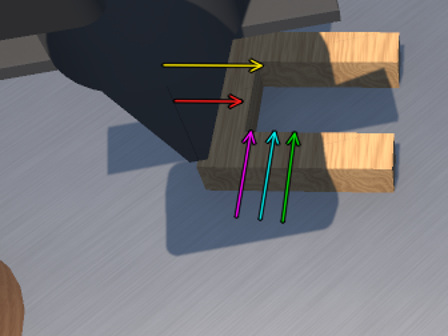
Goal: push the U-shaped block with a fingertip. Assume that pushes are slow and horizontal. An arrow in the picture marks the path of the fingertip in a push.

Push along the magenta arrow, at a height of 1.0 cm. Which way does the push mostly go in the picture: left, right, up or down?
up

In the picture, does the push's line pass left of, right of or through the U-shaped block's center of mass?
Left of it

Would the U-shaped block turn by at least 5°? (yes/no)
yes
